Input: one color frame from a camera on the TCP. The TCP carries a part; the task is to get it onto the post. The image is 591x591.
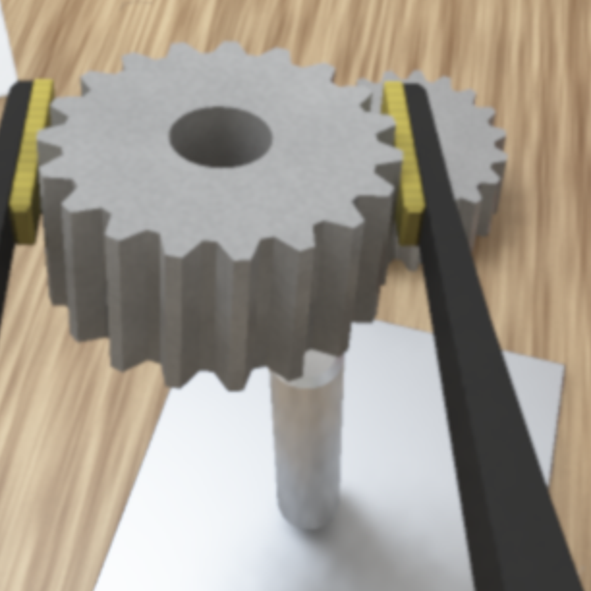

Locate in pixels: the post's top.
(306, 349)
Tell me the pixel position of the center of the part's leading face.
(216, 261)
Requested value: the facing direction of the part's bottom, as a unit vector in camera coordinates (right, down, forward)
[-0.04, 0.84, 0.54]
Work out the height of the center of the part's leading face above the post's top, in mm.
31
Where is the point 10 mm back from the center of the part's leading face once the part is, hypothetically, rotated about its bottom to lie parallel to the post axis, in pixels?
(210, 207)
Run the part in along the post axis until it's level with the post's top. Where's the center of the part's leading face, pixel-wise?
(232, 396)
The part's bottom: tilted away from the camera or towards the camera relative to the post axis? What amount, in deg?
14 deg towards
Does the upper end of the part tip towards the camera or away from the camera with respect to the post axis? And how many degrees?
14 deg away
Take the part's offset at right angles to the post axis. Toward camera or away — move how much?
6 mm away from the camera.
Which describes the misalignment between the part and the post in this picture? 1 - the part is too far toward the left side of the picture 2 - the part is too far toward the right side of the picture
1
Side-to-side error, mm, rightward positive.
-10 mm
